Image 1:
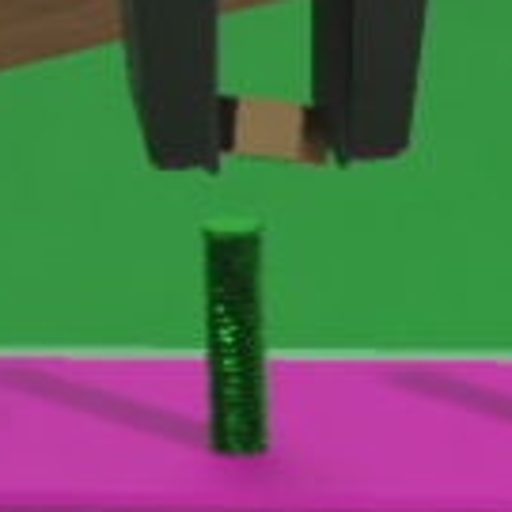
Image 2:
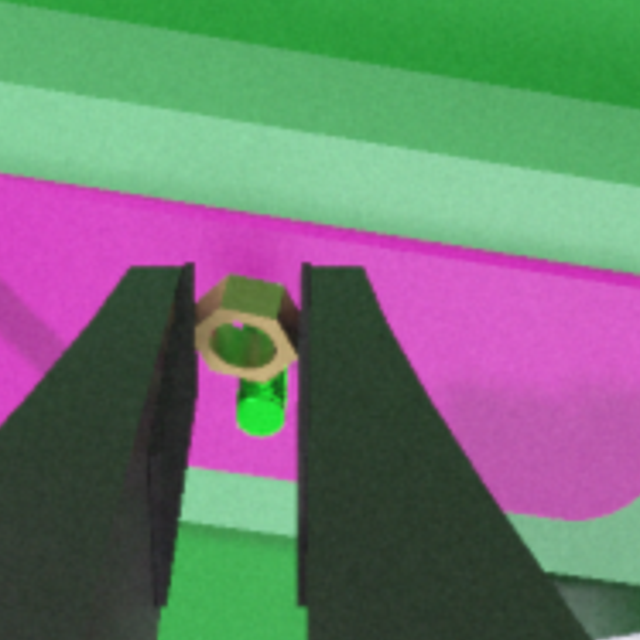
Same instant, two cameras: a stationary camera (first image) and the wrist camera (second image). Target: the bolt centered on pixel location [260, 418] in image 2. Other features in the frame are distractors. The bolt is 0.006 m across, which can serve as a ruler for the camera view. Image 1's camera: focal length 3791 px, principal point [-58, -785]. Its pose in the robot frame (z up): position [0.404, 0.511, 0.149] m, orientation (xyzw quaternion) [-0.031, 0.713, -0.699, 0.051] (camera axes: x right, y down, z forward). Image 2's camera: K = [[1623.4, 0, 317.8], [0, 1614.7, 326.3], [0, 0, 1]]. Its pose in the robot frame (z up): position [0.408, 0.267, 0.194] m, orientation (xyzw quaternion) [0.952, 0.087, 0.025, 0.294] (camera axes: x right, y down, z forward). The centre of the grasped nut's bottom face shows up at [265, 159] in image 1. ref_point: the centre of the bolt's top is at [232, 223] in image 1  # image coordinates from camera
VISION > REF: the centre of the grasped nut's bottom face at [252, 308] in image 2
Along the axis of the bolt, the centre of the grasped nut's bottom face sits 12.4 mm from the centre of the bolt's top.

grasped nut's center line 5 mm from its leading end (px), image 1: [270, 101]
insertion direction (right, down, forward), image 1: [0.03, 1.00, 0.02]
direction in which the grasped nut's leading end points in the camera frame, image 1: [-0.12, 0.97, -0.22]
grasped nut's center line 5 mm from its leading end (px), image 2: [242, 345]
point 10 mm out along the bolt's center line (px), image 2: [257, 473]
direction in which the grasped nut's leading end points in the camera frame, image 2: [0.16, -0.73, 0.67]
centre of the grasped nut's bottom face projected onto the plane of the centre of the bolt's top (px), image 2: [256, 244]
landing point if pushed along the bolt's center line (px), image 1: [268, 298]
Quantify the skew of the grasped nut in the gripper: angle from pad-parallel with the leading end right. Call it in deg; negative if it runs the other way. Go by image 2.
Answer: 9
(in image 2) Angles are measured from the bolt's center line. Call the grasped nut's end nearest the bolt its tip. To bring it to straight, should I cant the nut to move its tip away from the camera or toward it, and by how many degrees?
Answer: Tip away from the camera, 14°
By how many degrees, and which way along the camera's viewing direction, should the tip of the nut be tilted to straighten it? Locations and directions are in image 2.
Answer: 14° away from the camera
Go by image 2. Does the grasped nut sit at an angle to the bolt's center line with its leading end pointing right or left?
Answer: right
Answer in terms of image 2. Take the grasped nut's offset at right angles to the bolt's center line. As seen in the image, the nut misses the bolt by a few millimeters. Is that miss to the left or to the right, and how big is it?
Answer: To the left, 1.6 mm
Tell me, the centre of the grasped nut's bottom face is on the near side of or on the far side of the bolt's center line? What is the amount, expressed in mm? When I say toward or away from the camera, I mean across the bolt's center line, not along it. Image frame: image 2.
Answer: near side, 23.3 mm
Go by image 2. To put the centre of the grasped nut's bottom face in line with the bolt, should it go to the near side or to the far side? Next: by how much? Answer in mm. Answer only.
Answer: far side, 23.3 mm
